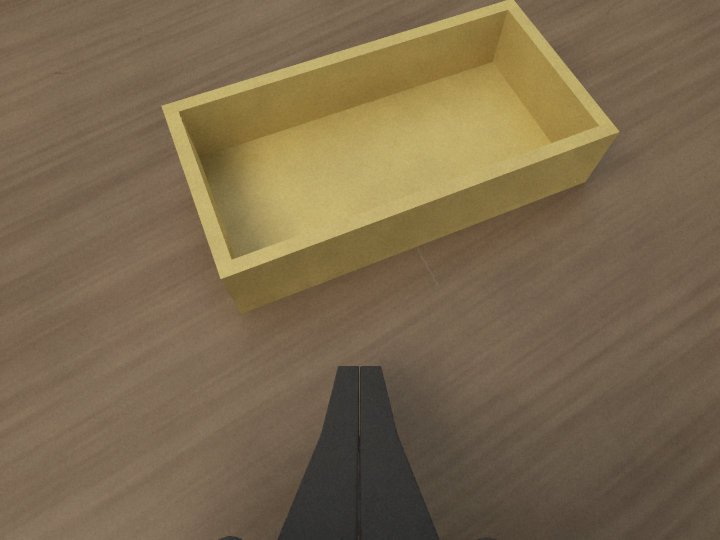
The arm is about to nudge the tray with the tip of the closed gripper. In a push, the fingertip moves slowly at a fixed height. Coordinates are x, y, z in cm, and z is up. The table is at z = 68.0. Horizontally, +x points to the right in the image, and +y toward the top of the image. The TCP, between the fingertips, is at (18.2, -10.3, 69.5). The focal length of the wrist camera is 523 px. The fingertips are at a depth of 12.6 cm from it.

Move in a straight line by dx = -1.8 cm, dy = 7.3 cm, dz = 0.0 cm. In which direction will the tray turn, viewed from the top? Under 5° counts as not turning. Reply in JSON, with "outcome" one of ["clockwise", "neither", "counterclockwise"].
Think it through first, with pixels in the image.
The push goes from (359, 379) to (298, 137).
In the image, it goes mostly up.
The center of mass is at (385, 153). Projected to the push's height, it's at (386, 139).
The push's line passes left of the center of mass.
Pushing up, left of the center of mass, turns it clockwise.
Answer: {"outcome": "clockwise"}

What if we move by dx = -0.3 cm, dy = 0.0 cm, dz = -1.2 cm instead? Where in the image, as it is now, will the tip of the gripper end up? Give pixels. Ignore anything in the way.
(348, 390)

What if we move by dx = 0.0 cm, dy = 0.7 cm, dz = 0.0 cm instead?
(357, 352)

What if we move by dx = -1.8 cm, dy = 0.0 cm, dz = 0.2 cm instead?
(283, 377)
